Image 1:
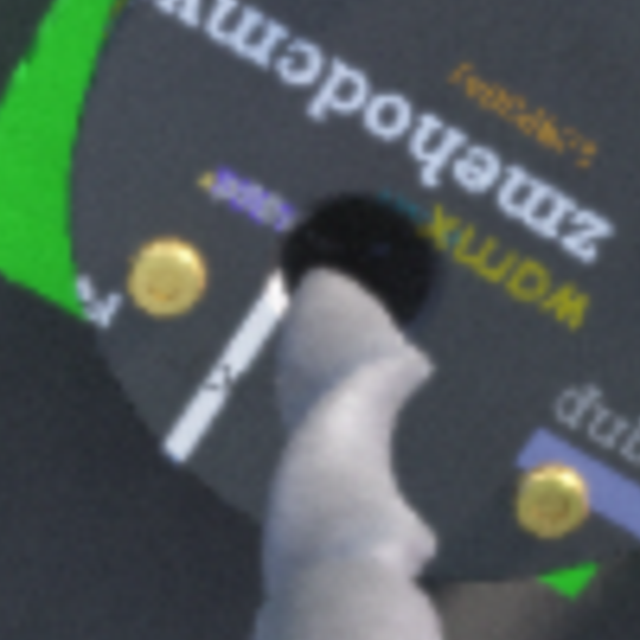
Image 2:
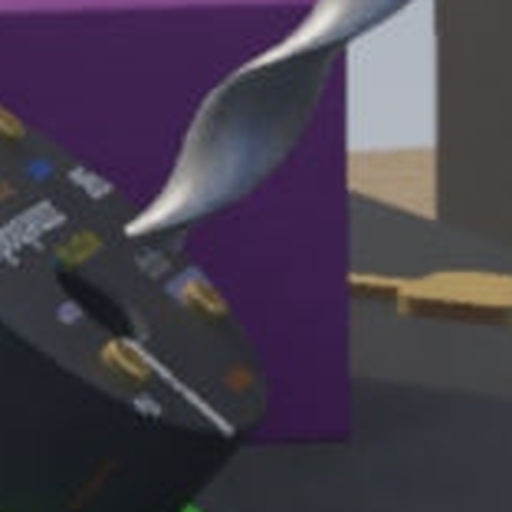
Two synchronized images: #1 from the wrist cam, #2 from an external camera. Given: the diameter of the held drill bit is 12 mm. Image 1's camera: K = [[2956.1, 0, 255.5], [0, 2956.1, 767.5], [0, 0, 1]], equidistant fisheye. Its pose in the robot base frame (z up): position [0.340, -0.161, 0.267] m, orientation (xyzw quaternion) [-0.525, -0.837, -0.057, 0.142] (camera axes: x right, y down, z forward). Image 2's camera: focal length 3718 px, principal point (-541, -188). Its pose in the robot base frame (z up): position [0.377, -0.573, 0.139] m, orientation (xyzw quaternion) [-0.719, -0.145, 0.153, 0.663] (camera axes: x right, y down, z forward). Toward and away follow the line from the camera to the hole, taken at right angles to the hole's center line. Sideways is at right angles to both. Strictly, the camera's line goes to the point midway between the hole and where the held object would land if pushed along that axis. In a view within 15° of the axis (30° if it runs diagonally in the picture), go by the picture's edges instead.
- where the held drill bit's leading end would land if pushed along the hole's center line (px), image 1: (356, 275)
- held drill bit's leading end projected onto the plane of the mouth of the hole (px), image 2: (101, 301)
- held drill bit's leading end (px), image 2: (154, 238)
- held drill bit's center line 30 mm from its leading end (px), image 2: (301, 61)
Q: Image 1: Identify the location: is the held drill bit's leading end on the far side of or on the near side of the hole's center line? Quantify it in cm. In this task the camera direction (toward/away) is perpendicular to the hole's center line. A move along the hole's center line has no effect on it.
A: 0.00 cm
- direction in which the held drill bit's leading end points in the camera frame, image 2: [-0.55, 0.77, 0.33]
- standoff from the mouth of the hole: 1.11 cm
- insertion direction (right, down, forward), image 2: [-0.55, 0.77, 0.33]
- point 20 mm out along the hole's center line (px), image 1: (353, 371)
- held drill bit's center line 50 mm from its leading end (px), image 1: (347, 623)
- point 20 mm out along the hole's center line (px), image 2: (197, 186)
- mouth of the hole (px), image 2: (101, 301)
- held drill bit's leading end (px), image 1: (354, 326)
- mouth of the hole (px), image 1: (356, 276)
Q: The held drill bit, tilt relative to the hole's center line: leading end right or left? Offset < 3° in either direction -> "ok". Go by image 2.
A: ok
